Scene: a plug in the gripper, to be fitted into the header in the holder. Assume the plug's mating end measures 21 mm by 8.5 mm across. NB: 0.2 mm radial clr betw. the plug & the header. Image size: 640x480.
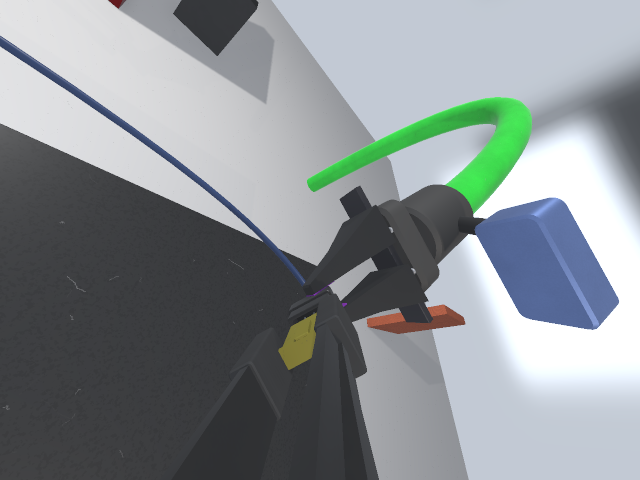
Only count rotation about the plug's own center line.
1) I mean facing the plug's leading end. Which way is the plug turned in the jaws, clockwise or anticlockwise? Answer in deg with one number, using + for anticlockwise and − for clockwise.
0
